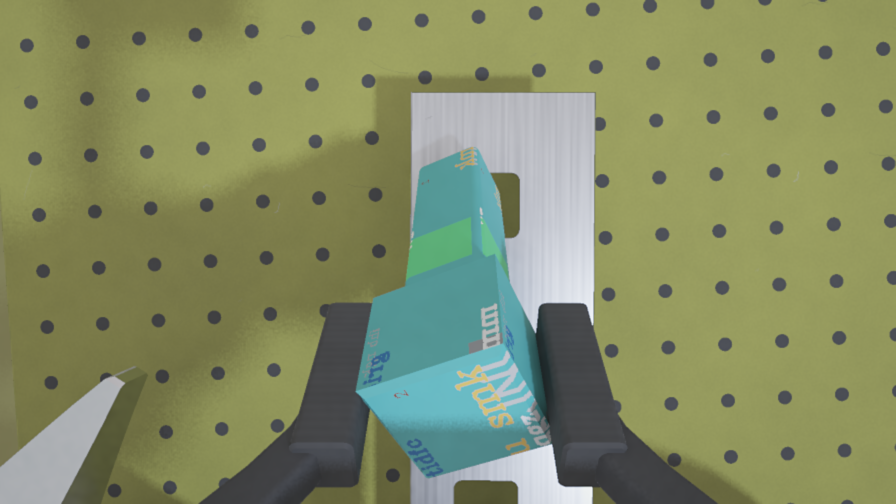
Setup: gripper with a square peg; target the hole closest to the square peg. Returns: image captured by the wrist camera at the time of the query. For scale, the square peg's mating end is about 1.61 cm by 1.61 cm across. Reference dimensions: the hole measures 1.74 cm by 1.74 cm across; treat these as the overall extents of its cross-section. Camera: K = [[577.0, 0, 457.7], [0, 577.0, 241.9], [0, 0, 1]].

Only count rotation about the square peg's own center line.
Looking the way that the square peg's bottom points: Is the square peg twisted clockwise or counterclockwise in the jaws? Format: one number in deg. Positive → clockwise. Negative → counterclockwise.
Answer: -24
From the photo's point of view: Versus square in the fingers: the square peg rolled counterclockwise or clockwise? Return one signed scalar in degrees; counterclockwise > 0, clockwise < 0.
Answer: 24
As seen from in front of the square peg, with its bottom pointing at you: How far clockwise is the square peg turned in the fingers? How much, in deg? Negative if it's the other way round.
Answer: 24
